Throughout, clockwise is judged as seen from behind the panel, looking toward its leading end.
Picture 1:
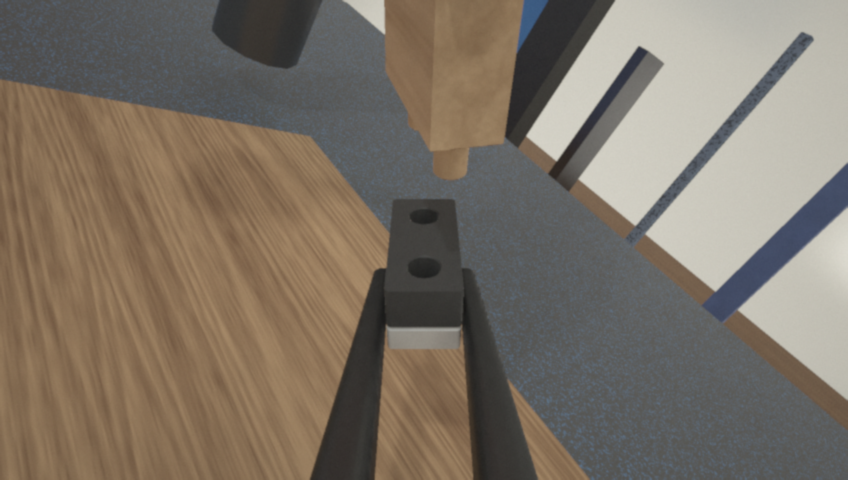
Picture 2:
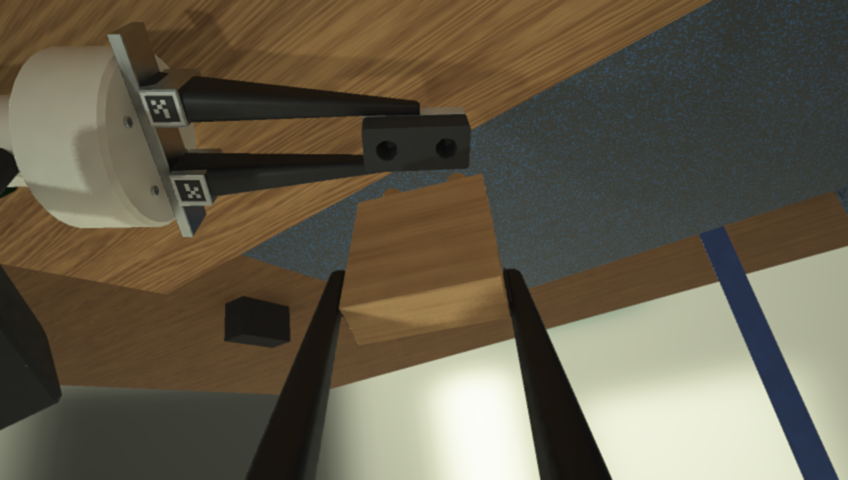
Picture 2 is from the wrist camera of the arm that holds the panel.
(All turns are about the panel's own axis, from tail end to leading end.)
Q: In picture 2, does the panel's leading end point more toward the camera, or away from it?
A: Away
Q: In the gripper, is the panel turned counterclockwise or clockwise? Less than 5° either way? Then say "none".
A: Counterclockwise
